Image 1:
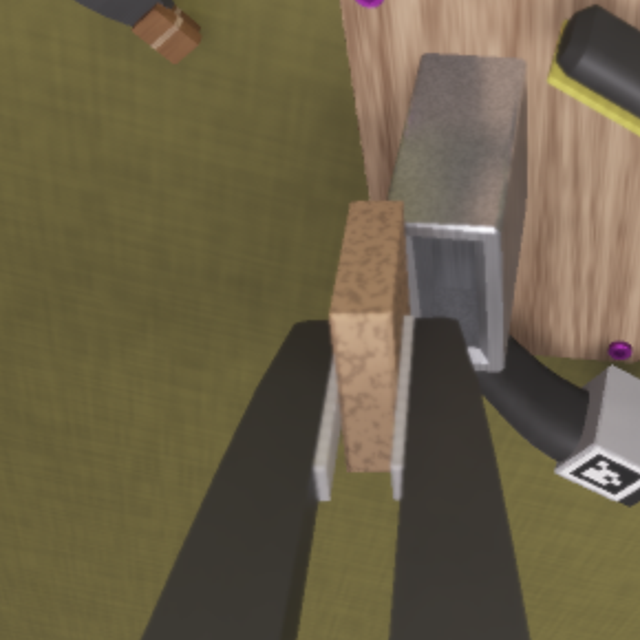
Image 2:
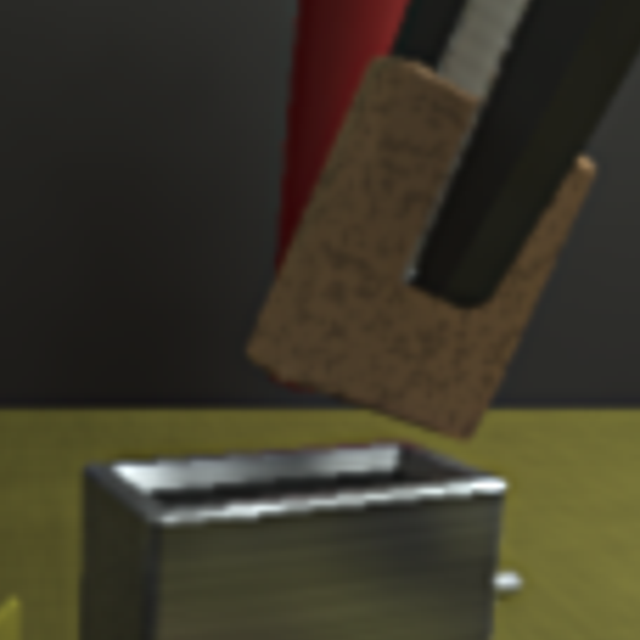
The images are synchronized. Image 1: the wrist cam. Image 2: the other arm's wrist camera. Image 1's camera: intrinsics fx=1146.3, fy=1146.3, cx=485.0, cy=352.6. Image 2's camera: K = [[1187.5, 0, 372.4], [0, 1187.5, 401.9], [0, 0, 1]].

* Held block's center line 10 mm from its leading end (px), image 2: (398, 316)
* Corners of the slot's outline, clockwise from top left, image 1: (409, 243), (472, 248), (478, 356), (422, 352)
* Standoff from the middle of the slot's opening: 5 mm
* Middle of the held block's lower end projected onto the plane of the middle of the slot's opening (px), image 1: (388, 252)
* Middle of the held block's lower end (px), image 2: (360, 402)
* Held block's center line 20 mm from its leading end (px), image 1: (374, 344)
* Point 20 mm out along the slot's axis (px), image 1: (427, 402)
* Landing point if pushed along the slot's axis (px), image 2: (358, 444)

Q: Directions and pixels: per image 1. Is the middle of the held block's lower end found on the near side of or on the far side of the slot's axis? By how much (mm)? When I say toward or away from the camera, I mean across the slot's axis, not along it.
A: Near side, 10 mm

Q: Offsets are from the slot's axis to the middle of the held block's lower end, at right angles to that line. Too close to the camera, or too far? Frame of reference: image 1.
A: Too close.

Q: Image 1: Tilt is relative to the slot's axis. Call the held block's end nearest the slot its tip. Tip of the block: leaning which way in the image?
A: Left
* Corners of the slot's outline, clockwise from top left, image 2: (139, 471), (394, 450), (448, 473), (179, 499)
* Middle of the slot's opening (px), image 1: (445, 303)

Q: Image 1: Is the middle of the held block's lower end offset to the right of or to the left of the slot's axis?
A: Left

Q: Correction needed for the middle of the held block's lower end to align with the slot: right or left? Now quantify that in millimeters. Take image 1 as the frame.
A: Right, 11 mm
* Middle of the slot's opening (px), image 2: (298, 472)
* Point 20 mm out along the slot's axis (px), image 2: (308, 264)

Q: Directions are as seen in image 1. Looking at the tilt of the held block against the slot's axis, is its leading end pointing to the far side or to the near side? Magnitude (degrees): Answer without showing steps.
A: Far side, 20.3°
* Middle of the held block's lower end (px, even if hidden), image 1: (383, 274)
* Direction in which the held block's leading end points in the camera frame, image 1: [-0.01, -0.56, 0.83]
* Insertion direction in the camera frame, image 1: [0.12, -0.79, 0.60]

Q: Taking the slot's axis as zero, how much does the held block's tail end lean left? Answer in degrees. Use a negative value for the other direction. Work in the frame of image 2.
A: -20.4

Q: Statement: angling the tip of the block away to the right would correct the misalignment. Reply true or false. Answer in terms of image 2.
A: true
